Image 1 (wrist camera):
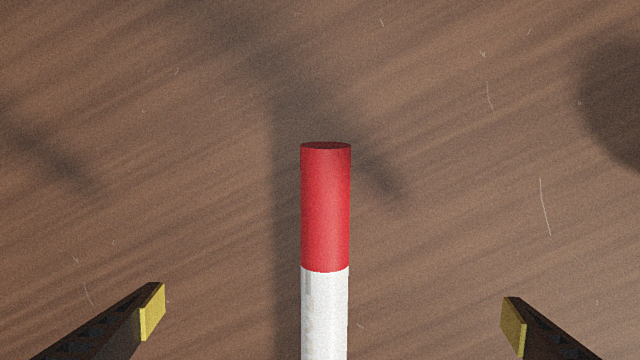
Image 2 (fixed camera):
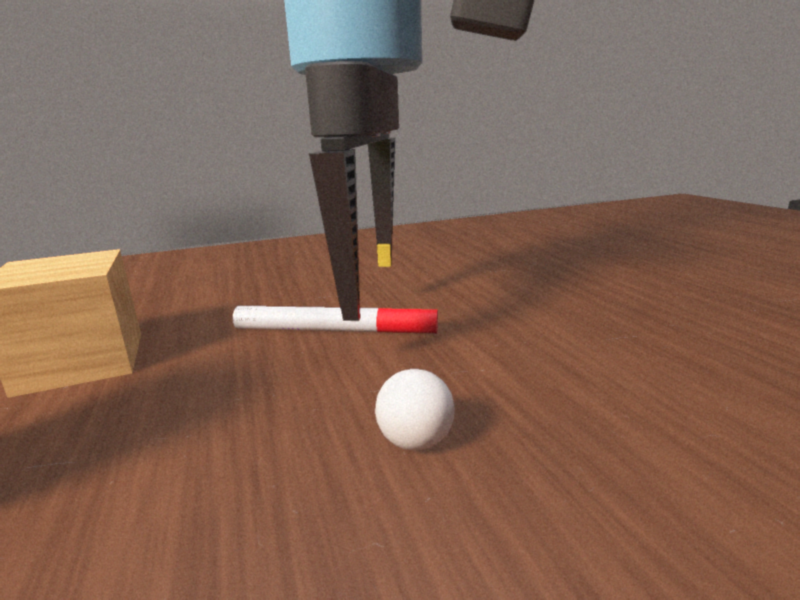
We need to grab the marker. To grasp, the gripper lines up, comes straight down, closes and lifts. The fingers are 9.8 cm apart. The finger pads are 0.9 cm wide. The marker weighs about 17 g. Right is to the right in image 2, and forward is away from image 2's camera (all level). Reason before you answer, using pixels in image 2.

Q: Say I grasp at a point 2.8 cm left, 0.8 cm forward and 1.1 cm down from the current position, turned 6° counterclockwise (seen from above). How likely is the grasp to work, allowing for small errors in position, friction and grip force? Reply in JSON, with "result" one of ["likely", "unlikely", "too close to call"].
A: Open fingertips: [316, 331] and [343, 278]
Their height above the table: 2.1 cm
Way in: clear.
Between the pads: nothing. They close 0.5 cm short of it.
Answer: {"result": "unlikely"}
